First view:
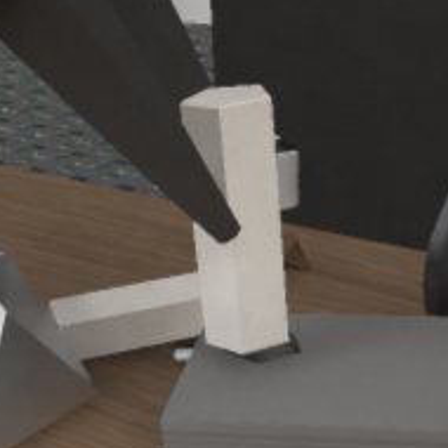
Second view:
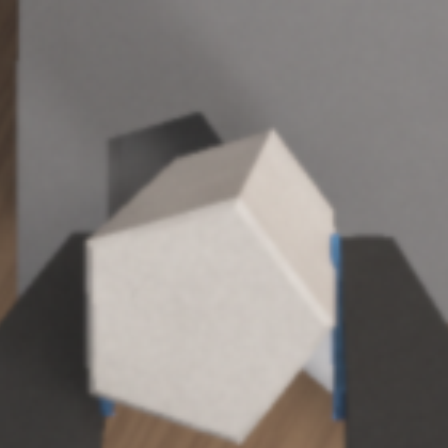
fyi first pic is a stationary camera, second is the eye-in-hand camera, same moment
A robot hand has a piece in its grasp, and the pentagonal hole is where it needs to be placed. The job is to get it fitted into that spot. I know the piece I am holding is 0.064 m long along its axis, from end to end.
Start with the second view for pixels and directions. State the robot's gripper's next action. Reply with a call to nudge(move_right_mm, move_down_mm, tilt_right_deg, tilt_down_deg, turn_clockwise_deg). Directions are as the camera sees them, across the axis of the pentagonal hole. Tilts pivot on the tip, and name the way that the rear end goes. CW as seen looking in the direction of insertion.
nudge(-10.6, -2.1, 1, -3, 0)
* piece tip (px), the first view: (249, 338)
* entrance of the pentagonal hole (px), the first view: (263, 345)
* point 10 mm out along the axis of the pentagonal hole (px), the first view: (262, 312)
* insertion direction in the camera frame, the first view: [0.07, 0.84, 0.54]
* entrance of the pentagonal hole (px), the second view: (174, 189)
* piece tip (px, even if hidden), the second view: (246, 210)
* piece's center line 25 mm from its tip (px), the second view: (231, 242)
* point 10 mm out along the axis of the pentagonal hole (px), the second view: (166, 196)
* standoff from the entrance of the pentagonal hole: 7.0 mm
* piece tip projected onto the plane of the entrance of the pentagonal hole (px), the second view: (248, 204)
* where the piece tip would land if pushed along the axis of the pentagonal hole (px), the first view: (250, 361)
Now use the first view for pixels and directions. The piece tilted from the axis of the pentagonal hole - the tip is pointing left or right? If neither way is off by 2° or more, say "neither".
right
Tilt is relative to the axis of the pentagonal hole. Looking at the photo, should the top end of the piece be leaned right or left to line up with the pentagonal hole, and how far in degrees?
Right, 3°
